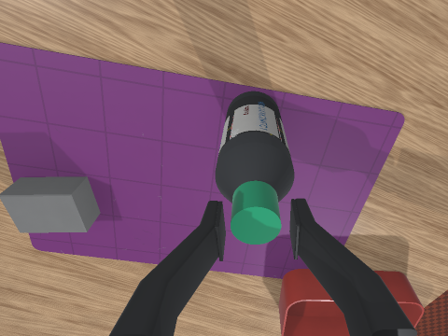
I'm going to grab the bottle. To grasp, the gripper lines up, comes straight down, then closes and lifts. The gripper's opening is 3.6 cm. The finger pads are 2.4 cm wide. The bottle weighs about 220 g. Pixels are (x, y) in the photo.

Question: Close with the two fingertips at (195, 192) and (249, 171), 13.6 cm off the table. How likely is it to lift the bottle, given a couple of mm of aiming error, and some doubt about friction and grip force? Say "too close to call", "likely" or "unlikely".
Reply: unlikely
